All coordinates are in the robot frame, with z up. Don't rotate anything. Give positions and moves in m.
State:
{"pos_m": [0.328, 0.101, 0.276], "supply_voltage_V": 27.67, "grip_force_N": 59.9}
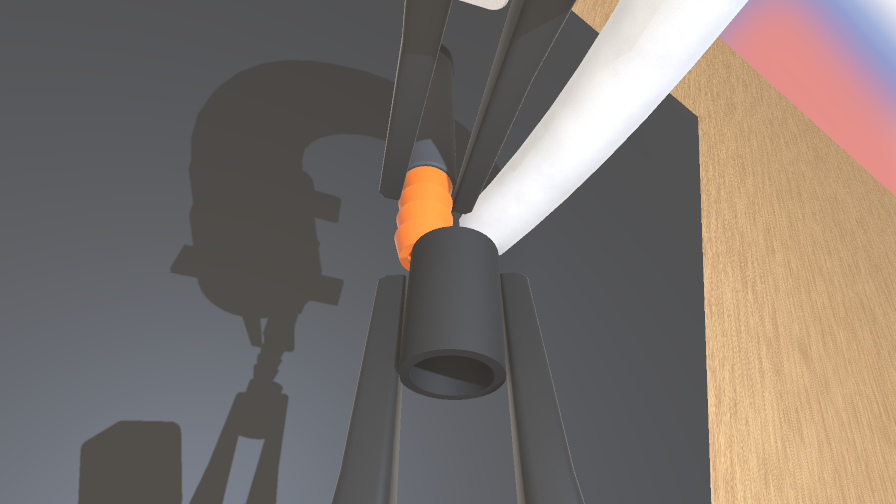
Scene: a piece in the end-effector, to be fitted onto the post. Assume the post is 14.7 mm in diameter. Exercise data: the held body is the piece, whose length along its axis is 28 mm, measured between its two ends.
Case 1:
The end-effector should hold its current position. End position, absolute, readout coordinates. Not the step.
[0.328, 0.101, 0.276]

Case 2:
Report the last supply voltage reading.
27.67 V
